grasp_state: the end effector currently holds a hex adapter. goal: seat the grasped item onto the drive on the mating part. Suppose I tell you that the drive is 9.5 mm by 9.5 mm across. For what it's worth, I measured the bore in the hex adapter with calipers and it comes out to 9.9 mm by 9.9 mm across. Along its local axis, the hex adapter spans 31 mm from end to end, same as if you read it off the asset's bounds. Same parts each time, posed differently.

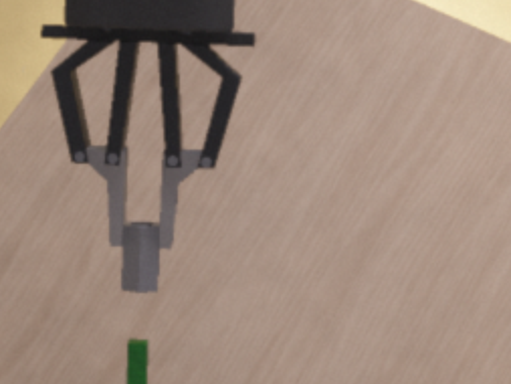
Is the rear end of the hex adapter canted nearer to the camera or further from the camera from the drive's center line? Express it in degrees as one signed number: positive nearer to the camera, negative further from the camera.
0
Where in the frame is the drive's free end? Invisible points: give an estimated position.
(138, 341)
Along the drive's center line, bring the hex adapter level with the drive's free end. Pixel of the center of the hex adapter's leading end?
(138, 341)

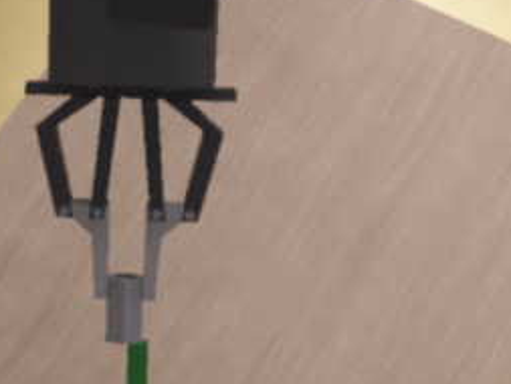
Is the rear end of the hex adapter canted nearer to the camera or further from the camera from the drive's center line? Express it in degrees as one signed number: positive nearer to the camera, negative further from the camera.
1
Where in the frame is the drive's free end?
(138, 341)
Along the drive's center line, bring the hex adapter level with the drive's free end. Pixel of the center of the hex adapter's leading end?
(123, 340)

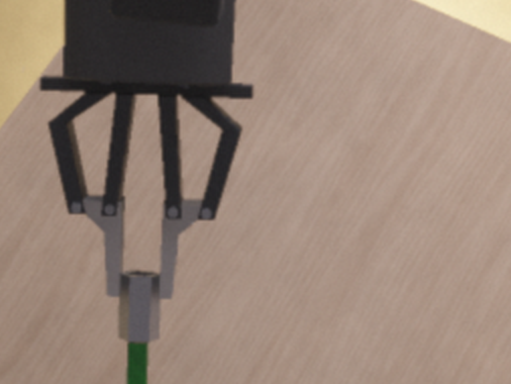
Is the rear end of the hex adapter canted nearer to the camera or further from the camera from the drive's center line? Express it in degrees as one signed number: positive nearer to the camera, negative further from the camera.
0
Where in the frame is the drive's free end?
(138, 341)
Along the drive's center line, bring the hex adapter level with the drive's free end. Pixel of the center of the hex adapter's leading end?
(138, 343)

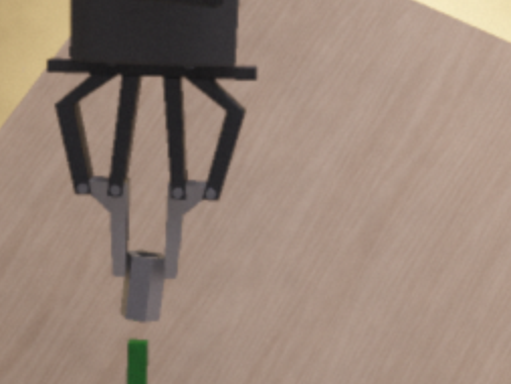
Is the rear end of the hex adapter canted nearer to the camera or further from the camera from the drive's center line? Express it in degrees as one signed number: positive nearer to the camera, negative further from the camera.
2
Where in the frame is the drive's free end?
(138, 341)
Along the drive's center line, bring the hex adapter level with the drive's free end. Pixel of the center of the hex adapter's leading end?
(138, 337)
